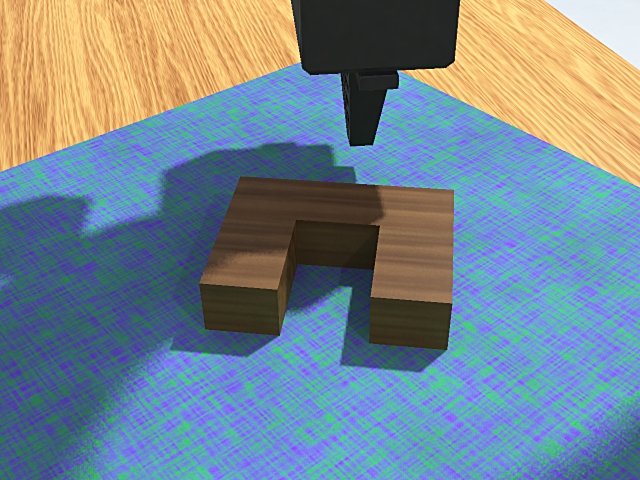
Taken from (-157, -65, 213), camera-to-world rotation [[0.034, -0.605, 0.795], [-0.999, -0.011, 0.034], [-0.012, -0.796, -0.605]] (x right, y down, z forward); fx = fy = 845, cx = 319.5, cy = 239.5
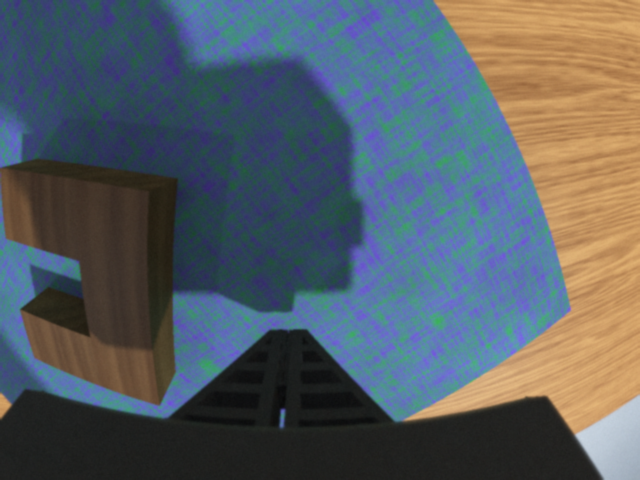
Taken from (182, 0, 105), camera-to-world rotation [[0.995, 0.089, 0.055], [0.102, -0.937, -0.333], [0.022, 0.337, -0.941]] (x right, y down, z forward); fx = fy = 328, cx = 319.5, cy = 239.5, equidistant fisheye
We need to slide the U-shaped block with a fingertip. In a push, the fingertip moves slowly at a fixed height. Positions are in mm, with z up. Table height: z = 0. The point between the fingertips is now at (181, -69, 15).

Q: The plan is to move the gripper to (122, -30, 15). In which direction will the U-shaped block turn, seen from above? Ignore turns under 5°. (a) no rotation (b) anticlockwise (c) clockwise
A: b

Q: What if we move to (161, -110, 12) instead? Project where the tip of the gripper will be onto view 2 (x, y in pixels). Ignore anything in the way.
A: (238, 405)

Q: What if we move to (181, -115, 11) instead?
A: (284, 416)

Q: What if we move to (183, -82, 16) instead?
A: (292, 370)

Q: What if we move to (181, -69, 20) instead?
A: (288, 351)

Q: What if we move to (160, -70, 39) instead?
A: (214, 385)
